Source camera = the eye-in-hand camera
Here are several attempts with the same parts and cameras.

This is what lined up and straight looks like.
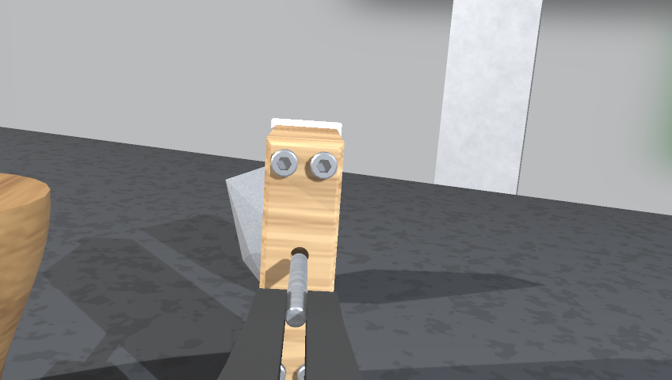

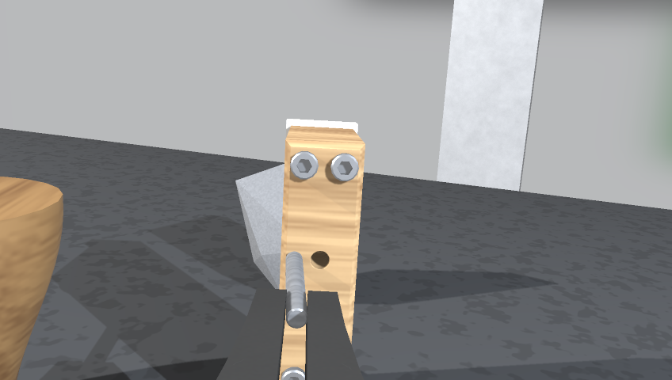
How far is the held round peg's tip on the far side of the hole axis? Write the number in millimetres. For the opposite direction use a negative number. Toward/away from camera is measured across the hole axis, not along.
-0.4
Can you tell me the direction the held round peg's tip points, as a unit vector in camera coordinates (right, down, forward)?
[-0.10, -0.22, 0.97]

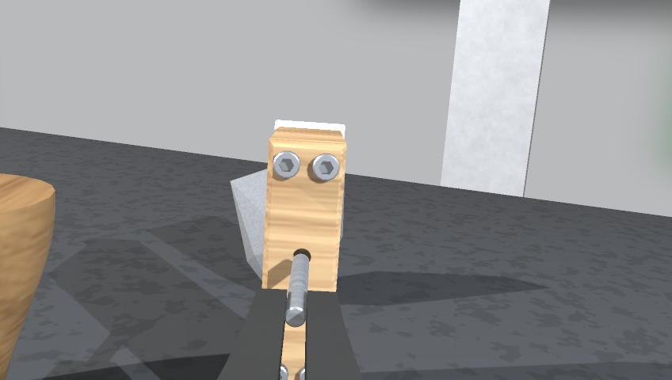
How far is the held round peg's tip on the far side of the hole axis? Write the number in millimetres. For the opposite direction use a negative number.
-0.2
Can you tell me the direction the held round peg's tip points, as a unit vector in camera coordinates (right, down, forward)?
[-0.04, -0.19, 0.98]

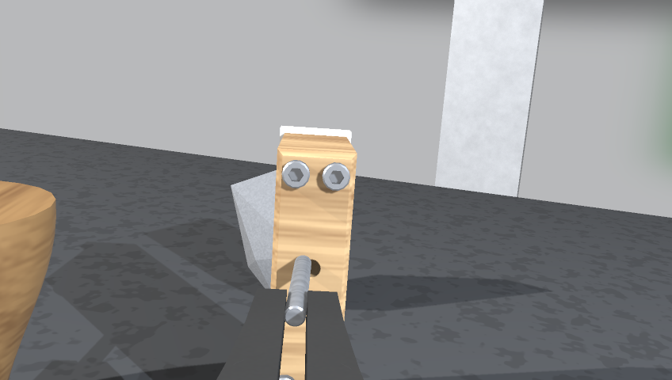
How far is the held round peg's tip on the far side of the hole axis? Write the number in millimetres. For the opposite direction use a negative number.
-1.6
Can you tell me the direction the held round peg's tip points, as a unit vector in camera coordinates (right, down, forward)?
[-0.02, -0.18, 0.98]

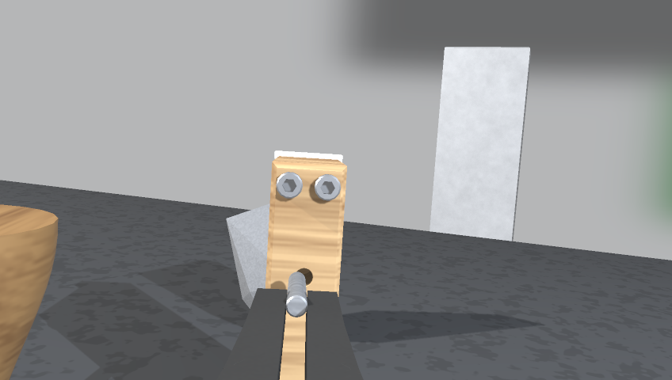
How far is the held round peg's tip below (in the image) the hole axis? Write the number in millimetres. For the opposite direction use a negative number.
-0.7
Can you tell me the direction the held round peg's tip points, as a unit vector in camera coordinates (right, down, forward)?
[-0.07, 0.01, 1.00]

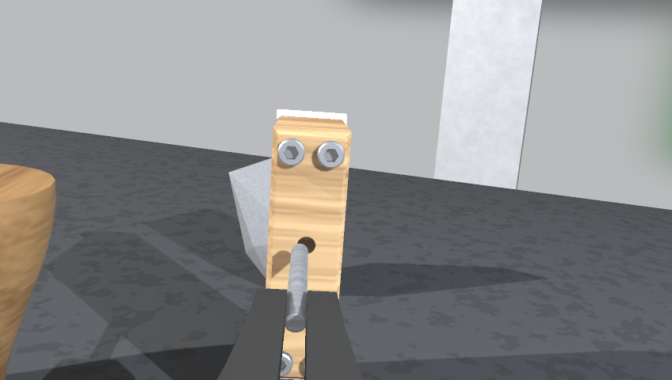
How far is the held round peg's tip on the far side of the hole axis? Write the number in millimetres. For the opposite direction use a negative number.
0.0
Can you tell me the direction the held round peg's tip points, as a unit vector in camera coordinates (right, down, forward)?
[-0.04, -0.31, 0.95]
